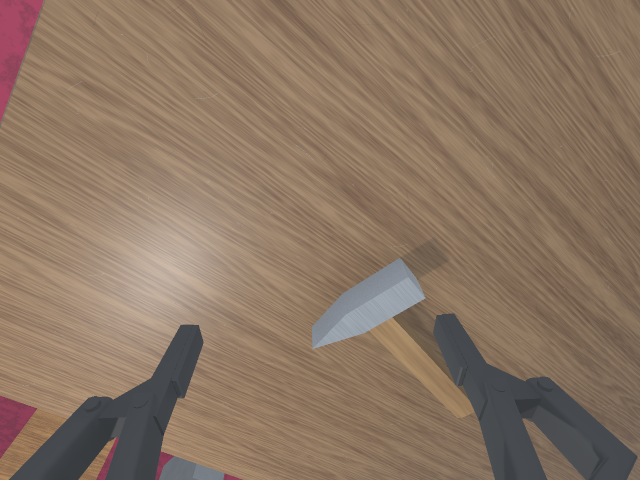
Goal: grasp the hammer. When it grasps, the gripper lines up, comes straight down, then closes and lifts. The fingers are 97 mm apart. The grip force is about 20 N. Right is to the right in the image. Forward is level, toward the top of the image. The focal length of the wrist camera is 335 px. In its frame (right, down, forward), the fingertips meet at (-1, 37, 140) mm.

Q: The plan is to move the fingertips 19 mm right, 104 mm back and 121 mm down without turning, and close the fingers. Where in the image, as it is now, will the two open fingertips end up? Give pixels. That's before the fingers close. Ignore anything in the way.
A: (281, 316) and (390, 311)

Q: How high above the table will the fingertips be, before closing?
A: 17 mm

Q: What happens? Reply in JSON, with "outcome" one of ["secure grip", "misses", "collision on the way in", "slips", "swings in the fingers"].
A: {"outcome": "collision on the way in"}

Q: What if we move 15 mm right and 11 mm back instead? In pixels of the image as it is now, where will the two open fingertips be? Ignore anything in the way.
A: (241, 350) and (464, 341)

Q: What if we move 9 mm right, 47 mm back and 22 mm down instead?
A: (245, 364) and (423, 356)

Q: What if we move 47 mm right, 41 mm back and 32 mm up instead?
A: (318, 465) and (558, 454)

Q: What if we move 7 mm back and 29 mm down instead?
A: (220, 299) and (414, 291)
